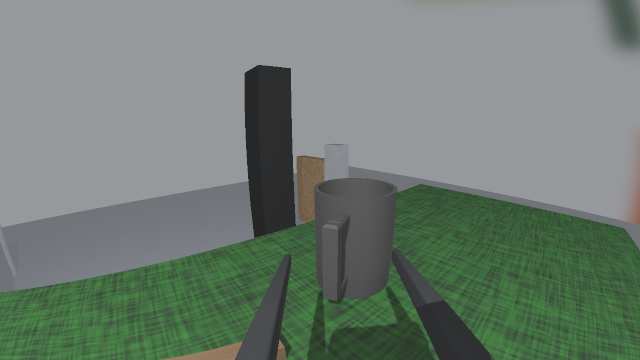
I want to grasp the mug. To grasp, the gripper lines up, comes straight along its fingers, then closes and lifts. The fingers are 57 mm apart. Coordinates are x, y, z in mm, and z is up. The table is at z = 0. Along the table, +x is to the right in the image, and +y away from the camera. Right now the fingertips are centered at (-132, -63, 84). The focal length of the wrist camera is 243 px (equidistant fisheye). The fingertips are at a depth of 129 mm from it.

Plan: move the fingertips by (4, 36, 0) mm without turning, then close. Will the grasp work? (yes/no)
no

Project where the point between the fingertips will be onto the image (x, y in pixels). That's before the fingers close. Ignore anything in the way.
(343, 230)

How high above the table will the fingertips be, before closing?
84 mm
